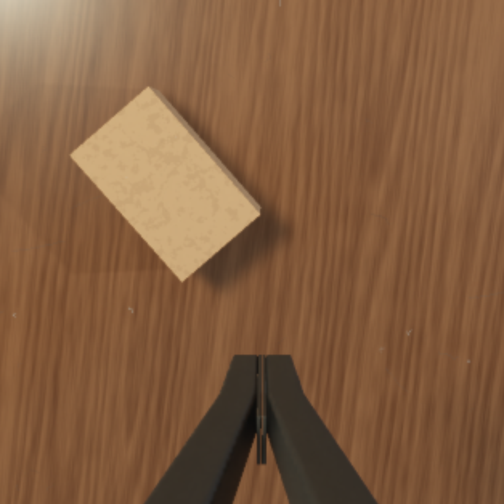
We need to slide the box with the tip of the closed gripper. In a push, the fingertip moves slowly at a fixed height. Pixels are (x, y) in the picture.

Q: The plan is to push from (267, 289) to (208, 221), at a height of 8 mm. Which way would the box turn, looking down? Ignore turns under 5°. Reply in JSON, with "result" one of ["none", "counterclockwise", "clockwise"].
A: {"result": "none"}
